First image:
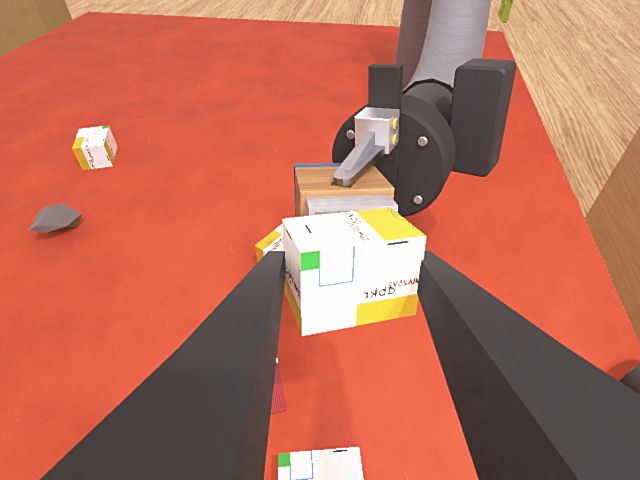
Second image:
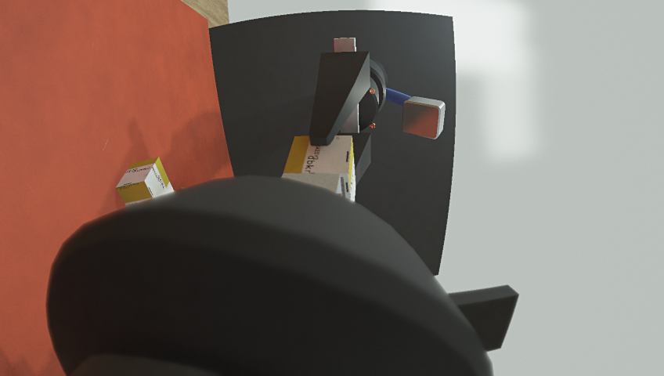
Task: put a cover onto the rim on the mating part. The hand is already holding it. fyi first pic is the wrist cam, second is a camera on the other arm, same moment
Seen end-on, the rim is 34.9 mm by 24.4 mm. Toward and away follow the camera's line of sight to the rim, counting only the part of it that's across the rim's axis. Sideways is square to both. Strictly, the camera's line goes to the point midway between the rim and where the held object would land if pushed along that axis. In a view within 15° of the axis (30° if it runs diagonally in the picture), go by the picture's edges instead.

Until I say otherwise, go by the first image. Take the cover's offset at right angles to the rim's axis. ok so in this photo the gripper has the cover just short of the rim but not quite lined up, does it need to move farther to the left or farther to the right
farther to the right
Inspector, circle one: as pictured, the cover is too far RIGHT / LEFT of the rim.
Left
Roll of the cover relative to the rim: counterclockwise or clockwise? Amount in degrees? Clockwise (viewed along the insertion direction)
0°
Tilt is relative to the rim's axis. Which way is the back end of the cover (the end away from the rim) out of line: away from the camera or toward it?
Away from the camera
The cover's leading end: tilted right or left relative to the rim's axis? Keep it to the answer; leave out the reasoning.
Left
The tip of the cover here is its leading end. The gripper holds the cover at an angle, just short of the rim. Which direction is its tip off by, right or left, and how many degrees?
Left, 9 degrees
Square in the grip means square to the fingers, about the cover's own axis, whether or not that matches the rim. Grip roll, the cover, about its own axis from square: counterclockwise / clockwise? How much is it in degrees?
0°
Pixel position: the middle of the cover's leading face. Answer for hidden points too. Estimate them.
(337, 250)
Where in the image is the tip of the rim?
(352, 235)
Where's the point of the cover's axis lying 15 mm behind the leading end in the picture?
(351, 269)
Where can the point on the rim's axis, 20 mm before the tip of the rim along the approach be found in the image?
(363, 259)
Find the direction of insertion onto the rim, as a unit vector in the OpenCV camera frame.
[-0.11, -0.42, 0.90]
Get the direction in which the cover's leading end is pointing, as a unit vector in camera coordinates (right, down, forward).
[-0.28, -0.42, 0.86]
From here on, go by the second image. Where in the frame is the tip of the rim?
(316, 203)
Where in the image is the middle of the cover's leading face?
(321, 200)
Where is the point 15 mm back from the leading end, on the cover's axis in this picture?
(325, 177)
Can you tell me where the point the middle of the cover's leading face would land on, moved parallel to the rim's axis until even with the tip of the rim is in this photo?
(317, 215)
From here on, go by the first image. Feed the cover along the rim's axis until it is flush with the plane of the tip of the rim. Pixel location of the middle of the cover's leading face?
(332, 238)
